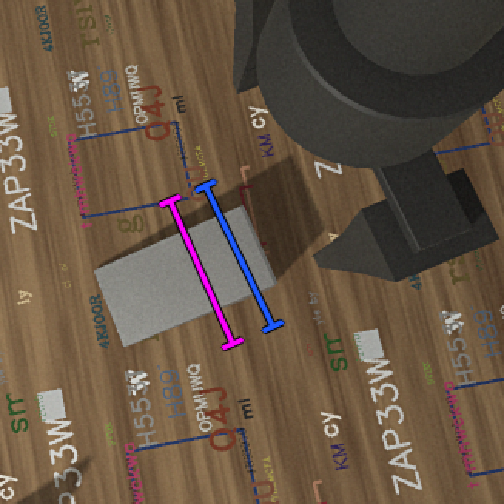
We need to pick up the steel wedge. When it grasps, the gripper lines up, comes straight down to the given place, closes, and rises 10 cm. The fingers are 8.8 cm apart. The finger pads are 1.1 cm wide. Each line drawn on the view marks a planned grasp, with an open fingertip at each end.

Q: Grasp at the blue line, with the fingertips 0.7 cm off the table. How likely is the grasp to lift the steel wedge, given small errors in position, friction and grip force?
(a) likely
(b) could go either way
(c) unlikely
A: a
